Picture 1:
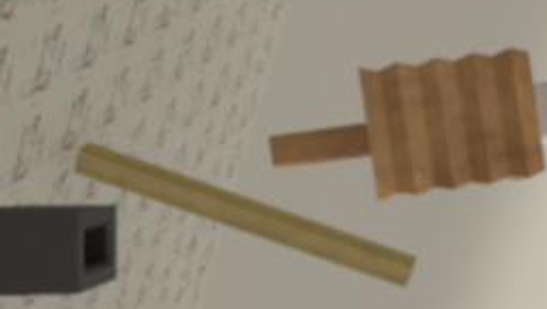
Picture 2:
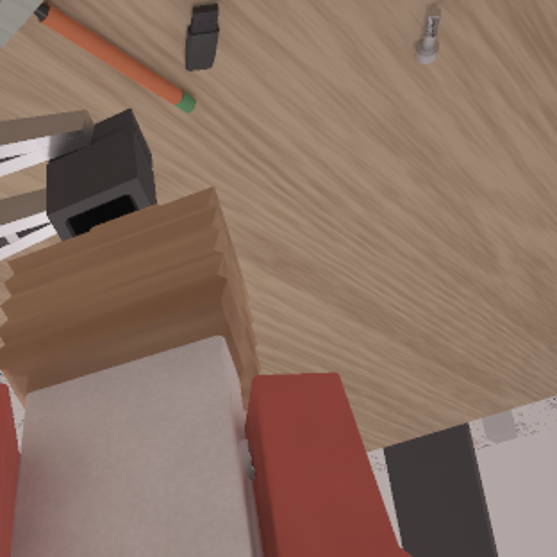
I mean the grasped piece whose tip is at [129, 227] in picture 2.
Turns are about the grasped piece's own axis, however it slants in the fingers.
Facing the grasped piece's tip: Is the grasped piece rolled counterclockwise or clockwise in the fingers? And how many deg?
clockwise, 20°
